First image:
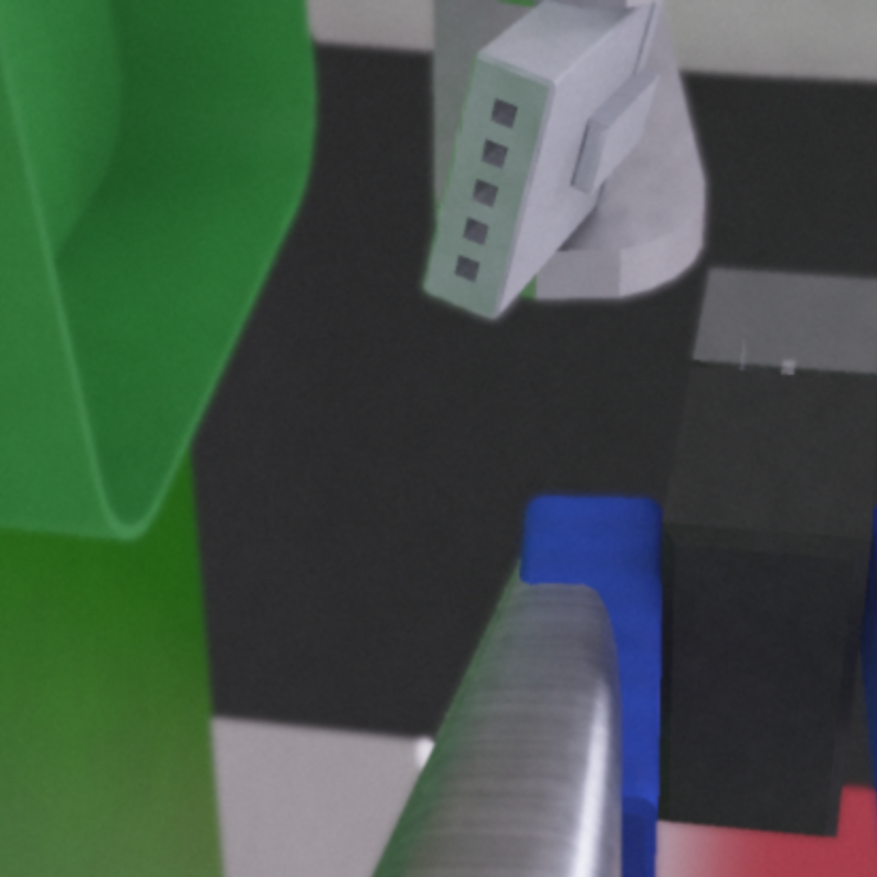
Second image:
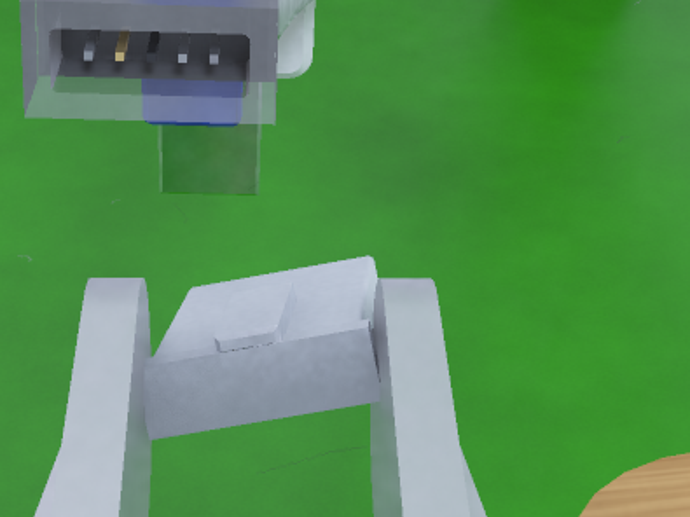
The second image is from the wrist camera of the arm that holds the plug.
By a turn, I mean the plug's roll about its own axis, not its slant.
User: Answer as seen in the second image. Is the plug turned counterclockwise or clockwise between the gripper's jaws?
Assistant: counterclockwise
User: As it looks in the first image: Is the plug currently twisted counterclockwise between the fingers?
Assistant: no
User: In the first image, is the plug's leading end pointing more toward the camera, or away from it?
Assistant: toward
